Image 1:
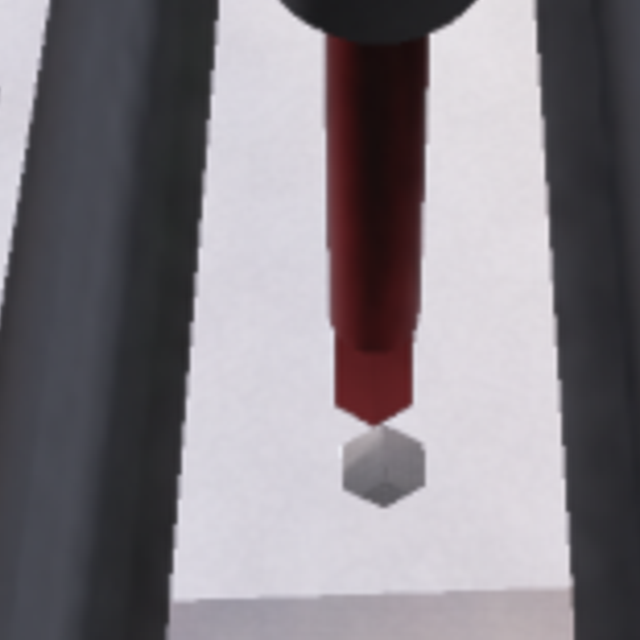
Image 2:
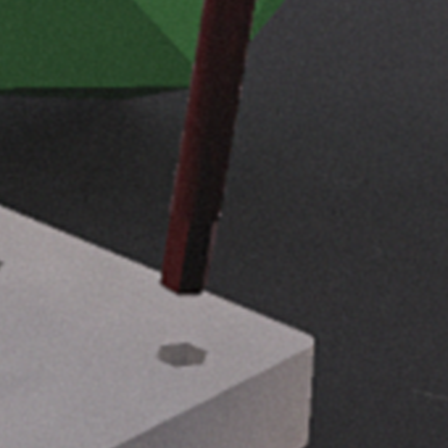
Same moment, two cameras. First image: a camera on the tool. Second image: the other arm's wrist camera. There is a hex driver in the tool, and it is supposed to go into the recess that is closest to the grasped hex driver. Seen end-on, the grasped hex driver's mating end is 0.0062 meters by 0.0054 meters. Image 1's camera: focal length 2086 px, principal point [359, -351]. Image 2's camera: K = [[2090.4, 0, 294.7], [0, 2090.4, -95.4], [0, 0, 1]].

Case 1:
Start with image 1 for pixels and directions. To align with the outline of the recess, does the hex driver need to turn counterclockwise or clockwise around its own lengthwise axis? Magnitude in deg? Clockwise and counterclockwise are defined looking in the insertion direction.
counterclockwise, 1 degree

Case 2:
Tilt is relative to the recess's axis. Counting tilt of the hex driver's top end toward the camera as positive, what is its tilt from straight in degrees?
6°

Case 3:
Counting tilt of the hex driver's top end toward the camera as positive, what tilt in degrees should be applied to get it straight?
-6°

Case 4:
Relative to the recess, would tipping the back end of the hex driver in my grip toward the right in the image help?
No

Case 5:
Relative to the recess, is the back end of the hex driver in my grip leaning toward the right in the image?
Yes
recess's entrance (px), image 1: [383, 465]
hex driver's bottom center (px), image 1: [373, 389]
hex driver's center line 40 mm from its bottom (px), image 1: [376, 29]
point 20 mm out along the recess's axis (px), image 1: [372, 290]
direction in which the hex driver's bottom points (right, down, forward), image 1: [0.00, 0.75, 0.66]
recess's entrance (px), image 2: [181, 354]
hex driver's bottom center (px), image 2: [183, 287]
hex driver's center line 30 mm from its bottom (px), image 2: [220, 59]
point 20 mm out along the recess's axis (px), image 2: [188, 204]
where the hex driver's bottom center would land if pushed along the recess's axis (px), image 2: [179, 355]
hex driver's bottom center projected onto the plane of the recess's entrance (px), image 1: [378, 466]
